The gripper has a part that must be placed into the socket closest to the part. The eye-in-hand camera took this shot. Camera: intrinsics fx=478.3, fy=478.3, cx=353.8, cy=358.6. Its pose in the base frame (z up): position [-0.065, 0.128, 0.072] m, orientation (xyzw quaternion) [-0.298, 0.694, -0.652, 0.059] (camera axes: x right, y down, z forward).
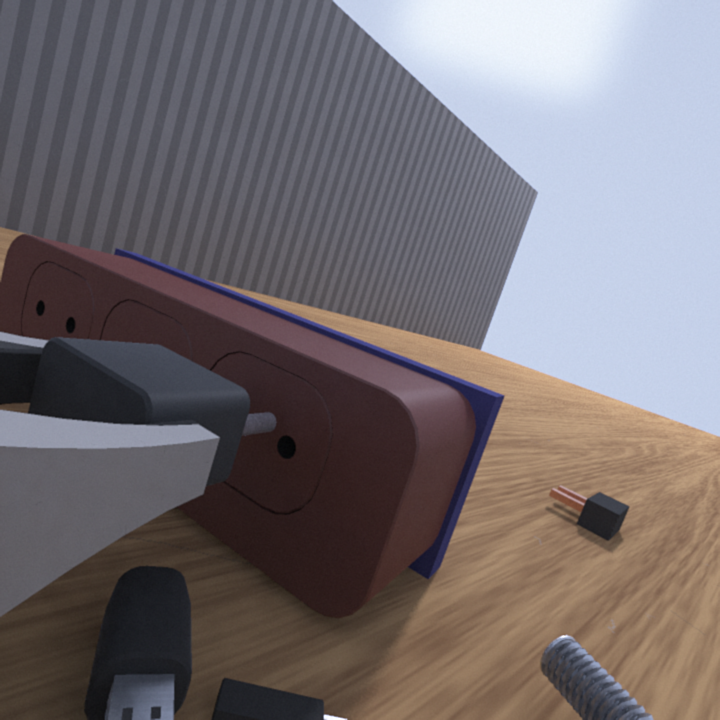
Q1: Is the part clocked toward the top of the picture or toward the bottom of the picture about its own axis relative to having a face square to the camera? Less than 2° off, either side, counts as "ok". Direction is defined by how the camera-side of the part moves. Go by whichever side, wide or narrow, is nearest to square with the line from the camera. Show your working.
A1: Across its tip, its midline runs from (238, 414) to (243, 397)
Square to the camera, that would run from (241, 414) to (240, 397)
So it's rolled about 26° toward the bottom of the picture
=> Down

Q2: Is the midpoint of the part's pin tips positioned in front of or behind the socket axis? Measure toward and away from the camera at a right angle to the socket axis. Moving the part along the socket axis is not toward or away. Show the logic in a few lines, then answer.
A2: Tip at (240, 405), socket at (256, 430)
Gap along the axis ≈ 2.1 mm
Pushed straight in, it lands at (246, 405)
Its miss has a component of 7.3 px away from the viewer
Scale that way ≈ 3.19 px/mm
Offset = 7.3 / 3.19 = 2.3 mm
=> Behind

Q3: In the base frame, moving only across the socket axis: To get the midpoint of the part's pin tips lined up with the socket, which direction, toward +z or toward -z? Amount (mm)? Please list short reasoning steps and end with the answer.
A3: Move toward the bottom of the picture ≈ 6.2 mm, along [-0.47, 0.00, -0.88]
Move away from the viewer ≈ -2.3 mm, along [0.88, 0.00, -0.47]
z: 6.2 × -0.88 + -2.3 × -0.47 = -4.4 mm
=> -z, 4.4 mm

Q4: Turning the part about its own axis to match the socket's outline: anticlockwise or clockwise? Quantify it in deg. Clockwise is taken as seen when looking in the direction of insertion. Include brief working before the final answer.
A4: Across its tip, its midline runs from (238, 414) to (243, 397)
Matched to the socket, that would run from (238, 414) to (243, 397)
So it's rolled about 0°
=> 0°

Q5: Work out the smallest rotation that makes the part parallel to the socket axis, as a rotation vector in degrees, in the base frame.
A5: [0, 0, 0]

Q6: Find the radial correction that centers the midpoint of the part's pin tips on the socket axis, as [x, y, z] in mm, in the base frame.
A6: [-4.9, 0.0, -4.3]

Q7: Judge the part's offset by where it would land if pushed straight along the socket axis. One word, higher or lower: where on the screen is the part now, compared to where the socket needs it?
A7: higher

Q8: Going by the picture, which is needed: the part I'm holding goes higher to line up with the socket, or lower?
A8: lower

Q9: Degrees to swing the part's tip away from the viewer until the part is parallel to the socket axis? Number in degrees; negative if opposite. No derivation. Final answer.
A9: 0

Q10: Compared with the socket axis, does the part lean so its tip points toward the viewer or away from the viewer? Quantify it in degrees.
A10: 0°

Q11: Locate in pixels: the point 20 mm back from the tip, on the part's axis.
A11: (171, 411)

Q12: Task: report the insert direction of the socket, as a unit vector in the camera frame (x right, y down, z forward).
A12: [0.49, 0.03, 0.87]

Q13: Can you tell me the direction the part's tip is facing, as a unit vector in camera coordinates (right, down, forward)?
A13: [0.49, 0.03, 0.87]
